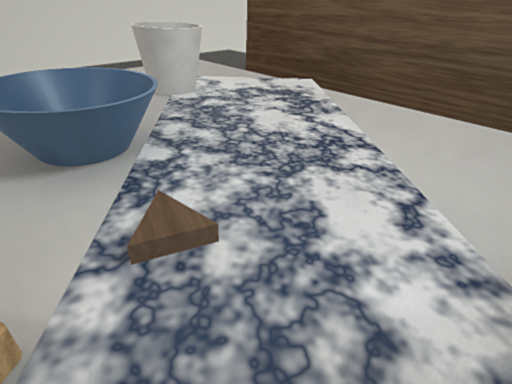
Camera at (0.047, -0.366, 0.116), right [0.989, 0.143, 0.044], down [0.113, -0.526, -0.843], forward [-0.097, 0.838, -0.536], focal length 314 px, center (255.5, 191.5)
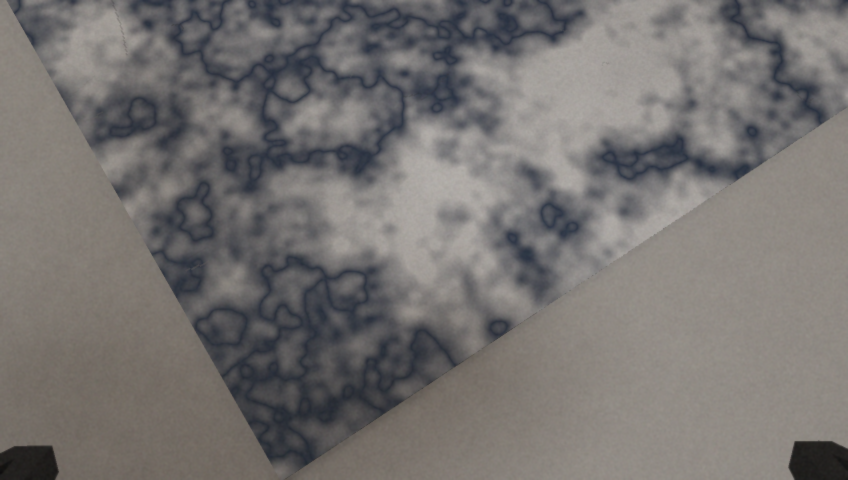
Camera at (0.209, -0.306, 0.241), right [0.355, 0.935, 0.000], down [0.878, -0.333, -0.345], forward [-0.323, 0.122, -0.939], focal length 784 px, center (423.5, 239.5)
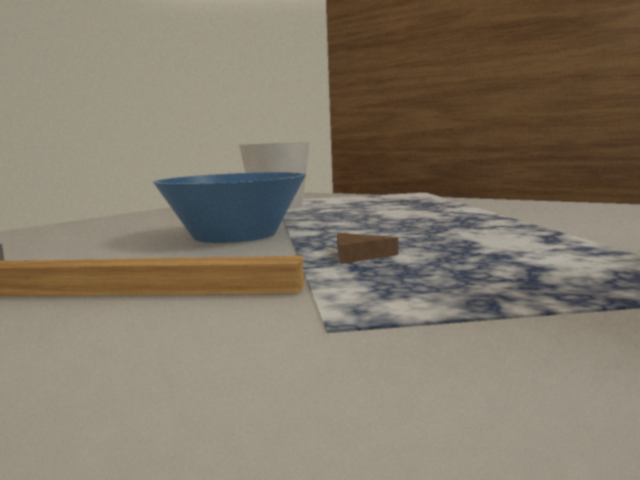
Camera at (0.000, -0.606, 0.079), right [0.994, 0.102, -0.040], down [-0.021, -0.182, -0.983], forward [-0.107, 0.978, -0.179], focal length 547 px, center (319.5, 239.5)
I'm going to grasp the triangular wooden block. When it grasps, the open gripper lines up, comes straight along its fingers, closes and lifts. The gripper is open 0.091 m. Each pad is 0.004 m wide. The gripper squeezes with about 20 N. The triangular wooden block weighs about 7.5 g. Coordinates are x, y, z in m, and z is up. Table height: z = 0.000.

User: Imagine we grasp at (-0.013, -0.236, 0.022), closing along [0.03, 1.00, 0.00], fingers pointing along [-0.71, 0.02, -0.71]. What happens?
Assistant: The fingers miss it, and close on air.
